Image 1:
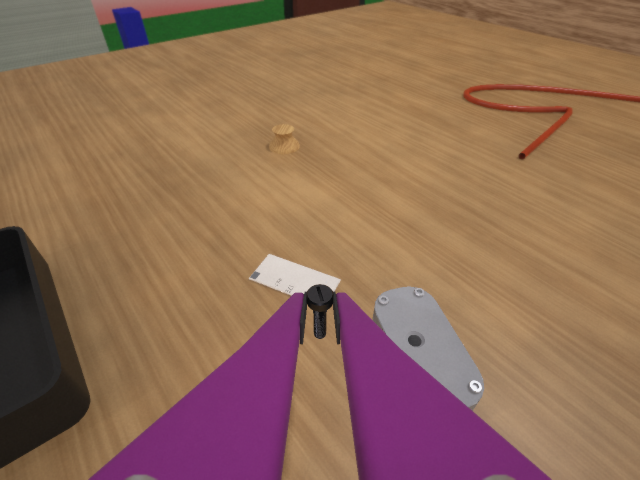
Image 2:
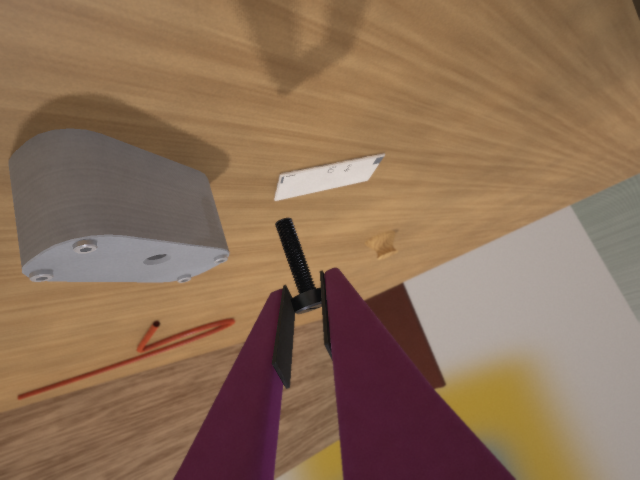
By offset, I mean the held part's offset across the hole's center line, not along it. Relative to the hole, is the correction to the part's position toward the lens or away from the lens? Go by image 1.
Away from the lens

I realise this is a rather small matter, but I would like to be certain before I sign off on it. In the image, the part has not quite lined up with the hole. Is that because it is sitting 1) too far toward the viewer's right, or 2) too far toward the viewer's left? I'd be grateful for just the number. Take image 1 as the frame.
2
